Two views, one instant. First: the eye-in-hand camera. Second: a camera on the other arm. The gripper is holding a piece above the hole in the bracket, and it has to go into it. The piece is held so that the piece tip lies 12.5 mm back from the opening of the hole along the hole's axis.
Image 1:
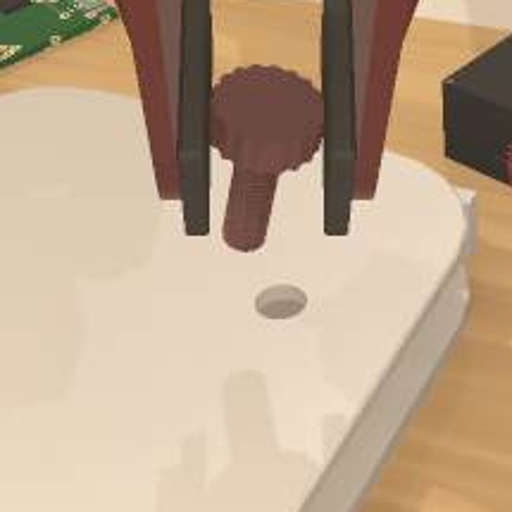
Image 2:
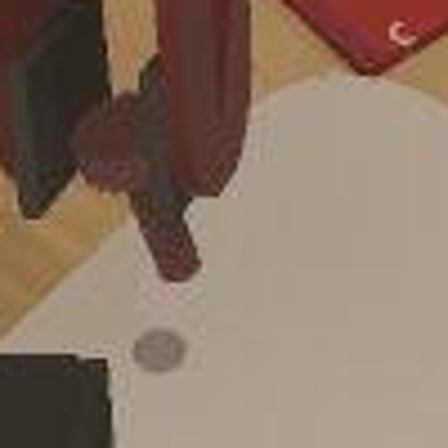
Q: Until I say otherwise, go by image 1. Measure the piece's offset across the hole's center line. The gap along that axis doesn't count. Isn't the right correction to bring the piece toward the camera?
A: No

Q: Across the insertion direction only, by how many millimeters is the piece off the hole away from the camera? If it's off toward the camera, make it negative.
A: -2.7 mm

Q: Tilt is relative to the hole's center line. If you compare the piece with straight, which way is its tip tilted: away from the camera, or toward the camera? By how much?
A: Away from the camera, 11 degrees

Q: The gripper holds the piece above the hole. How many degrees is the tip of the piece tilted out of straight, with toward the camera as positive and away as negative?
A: -11°

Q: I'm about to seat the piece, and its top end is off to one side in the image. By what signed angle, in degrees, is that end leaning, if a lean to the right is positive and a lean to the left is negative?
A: 13°

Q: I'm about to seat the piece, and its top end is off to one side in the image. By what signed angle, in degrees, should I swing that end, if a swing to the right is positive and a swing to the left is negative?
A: -13°
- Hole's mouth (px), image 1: (280, 301)
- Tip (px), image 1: (243, 236)
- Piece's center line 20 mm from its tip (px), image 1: (269, 105)
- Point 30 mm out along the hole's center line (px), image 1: (253, 87)
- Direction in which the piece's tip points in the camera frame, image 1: [-0.14, 0.69, 0.71]
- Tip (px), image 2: (180, 269)
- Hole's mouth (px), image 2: (160, 351)
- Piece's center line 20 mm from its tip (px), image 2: (124, 127)
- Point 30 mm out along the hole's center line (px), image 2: (128, 186)
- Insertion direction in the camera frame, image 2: [0.04, 0.55, 0.83]
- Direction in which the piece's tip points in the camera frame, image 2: [0.24, 0.70, 0.67]
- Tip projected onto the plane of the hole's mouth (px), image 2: (191, 333)
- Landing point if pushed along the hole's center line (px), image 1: (255, 320)

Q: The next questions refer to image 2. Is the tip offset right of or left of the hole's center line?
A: Right

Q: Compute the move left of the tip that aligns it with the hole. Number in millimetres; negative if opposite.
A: 3.9

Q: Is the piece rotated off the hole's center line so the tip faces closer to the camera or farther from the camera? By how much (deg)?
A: Closer, 14 deg

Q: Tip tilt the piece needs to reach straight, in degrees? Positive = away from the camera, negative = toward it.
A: +14°
